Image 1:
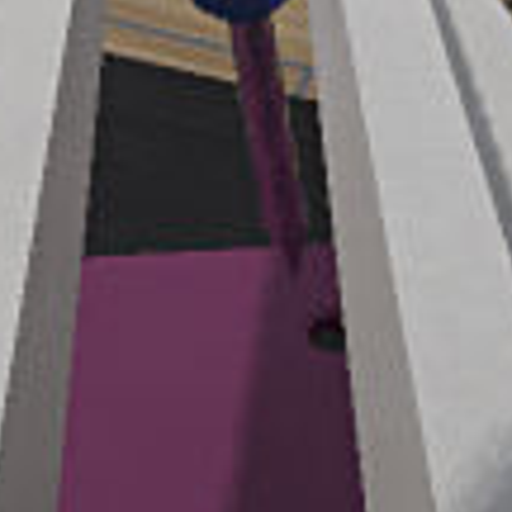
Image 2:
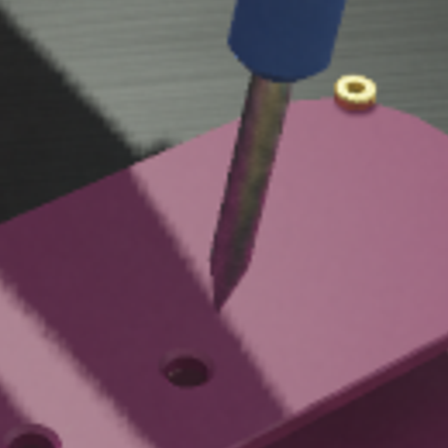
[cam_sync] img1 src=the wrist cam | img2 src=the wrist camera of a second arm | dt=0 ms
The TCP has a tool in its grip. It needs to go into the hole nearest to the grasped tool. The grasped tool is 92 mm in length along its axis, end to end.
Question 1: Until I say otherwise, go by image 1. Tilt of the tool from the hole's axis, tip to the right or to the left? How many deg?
Right, 9°
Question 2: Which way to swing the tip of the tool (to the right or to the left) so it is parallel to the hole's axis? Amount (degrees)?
Left, 9°
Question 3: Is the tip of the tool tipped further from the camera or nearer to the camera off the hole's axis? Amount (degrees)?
Further, 1°
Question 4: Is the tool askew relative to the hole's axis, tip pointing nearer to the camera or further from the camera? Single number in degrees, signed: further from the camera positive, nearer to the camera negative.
1
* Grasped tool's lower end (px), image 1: (295, 275)
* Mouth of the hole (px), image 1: (331, 328)
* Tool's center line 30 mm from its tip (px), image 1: (252, 34)
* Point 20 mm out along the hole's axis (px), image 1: (334, 169)
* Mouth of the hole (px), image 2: (186, 367)
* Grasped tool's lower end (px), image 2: (217, 309)
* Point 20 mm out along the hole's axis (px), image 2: (196, 239)
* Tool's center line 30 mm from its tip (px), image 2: (269, 93)
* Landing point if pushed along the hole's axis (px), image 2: (214, 353)
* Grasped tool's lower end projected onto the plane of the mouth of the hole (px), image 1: (294, 330)
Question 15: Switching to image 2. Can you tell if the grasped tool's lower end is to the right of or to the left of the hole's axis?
Right
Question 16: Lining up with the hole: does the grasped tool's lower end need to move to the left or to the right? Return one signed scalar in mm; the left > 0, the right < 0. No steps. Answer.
3.1
